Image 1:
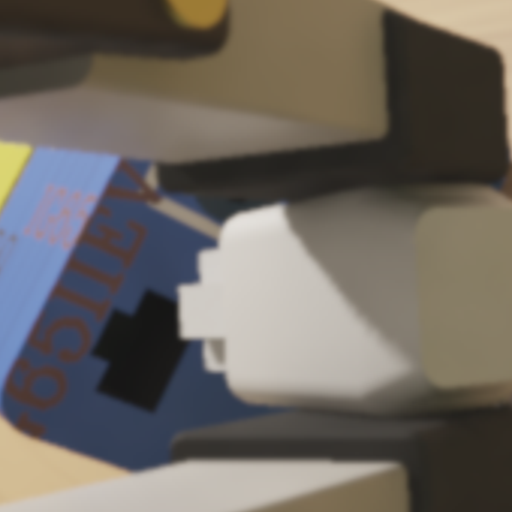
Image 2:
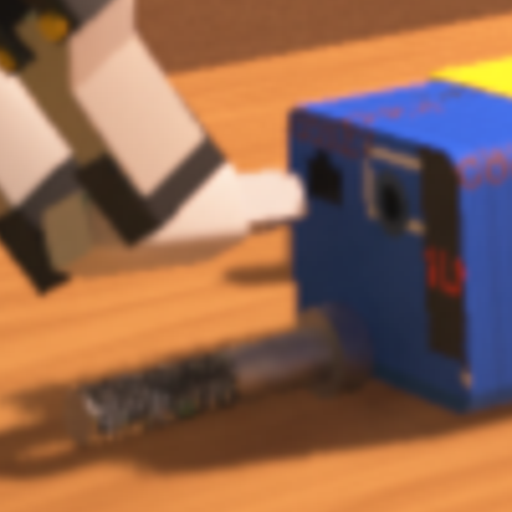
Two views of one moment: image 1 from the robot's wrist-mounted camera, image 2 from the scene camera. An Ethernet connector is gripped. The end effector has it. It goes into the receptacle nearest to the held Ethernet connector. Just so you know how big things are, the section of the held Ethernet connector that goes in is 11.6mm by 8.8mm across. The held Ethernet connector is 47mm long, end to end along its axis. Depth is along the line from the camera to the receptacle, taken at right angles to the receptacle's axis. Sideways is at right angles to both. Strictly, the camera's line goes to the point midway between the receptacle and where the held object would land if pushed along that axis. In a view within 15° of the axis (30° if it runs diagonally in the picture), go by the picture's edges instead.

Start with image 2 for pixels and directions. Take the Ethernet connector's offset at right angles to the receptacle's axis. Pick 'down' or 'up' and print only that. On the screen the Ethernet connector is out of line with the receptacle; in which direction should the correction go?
up

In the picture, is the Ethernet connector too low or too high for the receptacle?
It's too low in the picture.
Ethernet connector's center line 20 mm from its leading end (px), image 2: (194, 216)
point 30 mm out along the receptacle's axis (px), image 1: (264, 410)

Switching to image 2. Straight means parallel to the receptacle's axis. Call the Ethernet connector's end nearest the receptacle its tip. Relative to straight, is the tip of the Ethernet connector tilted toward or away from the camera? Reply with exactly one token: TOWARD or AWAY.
AWAY
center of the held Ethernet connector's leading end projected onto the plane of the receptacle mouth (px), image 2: (346, 192)
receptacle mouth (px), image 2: (324, 181)

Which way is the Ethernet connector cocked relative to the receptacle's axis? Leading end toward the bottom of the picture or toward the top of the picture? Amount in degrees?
down, 3 deg

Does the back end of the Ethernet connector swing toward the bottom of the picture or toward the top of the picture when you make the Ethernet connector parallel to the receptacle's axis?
down
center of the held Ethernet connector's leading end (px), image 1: (234, 309)
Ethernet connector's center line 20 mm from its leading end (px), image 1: (318, 304)
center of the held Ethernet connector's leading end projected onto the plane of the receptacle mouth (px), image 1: (186, 291)
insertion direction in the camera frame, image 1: [-0.61, -0.12, 0.78]

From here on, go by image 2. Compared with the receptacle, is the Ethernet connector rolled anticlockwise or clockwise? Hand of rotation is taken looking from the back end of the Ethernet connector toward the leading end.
anticlockwise

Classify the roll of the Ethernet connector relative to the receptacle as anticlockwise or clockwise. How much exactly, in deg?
anticlockwise, 27 deg

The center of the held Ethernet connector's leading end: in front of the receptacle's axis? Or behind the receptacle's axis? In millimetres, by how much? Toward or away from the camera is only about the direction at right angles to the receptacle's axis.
in front, 7.0 mm

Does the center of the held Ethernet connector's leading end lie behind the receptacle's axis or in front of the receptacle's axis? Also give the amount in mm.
in front, 7.0 mm
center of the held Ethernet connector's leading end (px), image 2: (283, 205)
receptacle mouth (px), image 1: (150, 351)
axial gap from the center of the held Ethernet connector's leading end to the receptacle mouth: 13.2 mm

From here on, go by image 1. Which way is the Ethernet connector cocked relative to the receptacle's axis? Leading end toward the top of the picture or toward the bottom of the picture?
down

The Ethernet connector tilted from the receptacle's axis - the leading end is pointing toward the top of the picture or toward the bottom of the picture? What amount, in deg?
down, 8 deg
